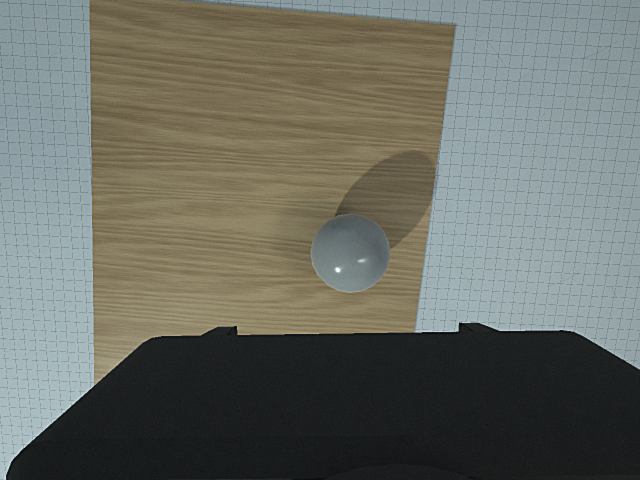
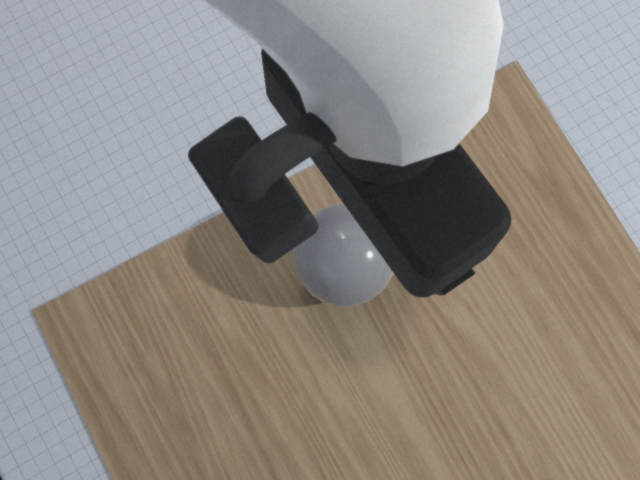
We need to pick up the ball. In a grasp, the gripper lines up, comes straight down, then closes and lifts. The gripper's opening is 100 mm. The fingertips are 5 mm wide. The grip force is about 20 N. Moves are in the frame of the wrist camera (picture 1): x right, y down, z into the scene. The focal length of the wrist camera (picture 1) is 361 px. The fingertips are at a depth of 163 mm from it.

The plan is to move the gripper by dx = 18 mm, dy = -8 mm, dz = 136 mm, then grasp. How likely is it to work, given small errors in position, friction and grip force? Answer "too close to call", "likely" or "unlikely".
unlikely
